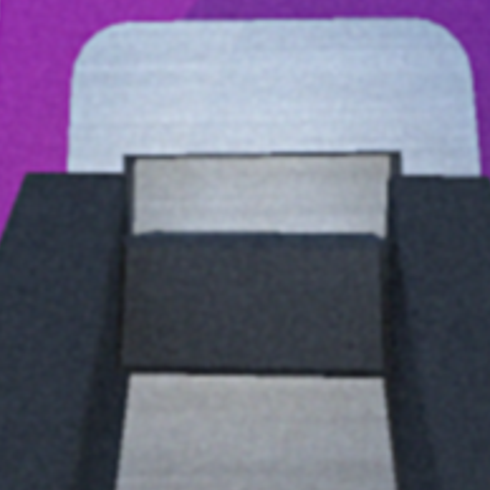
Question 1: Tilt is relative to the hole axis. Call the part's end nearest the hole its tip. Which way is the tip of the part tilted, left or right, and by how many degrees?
Right, 3 degrees

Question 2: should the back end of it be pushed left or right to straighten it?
right

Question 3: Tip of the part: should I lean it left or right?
Left.

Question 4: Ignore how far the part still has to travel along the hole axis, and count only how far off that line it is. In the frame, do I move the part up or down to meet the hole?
up

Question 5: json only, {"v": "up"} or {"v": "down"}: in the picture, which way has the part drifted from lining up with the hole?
{"v": "down"}
